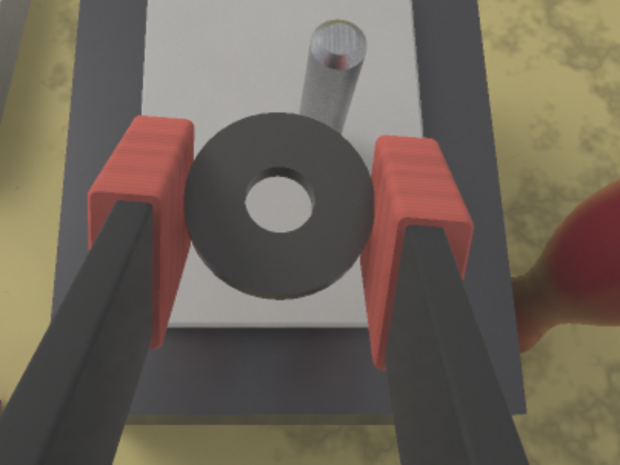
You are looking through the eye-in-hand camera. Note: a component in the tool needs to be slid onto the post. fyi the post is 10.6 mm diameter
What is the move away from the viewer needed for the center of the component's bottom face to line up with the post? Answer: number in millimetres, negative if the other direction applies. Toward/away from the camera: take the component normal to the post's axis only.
35
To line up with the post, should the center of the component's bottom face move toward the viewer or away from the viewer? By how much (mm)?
35 mm away
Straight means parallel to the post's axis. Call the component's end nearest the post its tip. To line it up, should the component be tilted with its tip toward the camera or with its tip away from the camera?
Tilt it 2° with its tip away from the camera.
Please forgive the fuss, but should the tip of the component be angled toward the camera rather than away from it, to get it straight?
No
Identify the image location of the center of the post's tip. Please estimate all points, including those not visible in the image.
(339, 38)
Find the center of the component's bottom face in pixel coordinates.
(278, 208)
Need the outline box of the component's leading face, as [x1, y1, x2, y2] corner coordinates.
[185, 124, 370, 299]
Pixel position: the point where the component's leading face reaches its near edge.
(259, 298)
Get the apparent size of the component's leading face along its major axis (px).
186
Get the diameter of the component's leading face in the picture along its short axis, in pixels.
175
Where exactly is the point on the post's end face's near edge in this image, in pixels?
(337, 54)
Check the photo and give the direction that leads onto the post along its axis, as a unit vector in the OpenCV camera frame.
[-0.01, 0.35, 0.94]
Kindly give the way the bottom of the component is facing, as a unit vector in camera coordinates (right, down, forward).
[-0.03, 0.37, 0.93]
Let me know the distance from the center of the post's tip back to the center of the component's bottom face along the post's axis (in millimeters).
2
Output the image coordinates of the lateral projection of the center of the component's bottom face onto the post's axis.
(341, 33)
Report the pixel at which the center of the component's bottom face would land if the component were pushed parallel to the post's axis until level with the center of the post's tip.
(277, 211)
